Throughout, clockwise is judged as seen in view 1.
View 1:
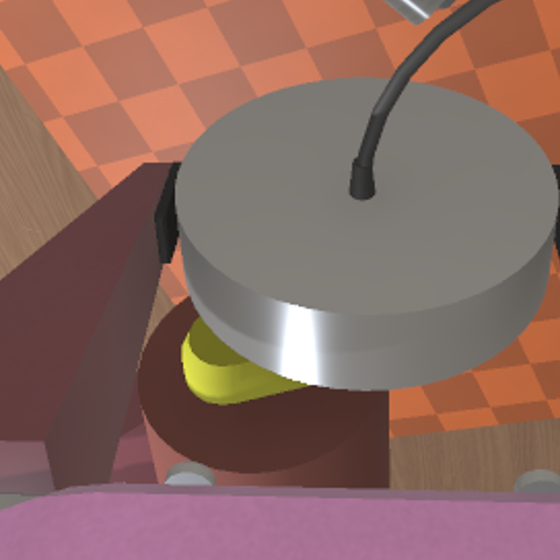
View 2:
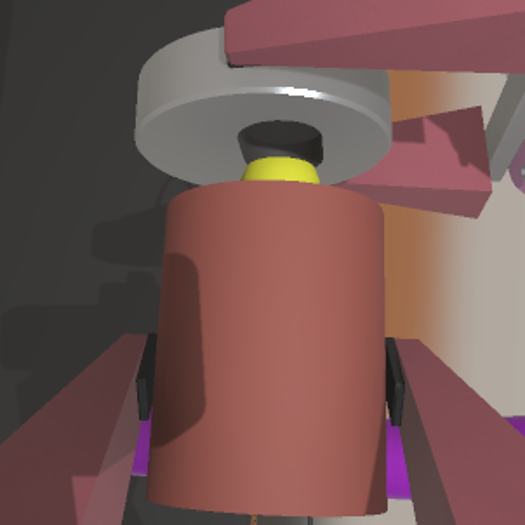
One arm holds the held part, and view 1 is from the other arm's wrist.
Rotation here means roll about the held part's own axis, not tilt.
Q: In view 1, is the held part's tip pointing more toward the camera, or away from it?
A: Toward

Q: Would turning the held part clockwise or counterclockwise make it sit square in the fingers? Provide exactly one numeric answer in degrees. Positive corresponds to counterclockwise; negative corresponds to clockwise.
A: -11
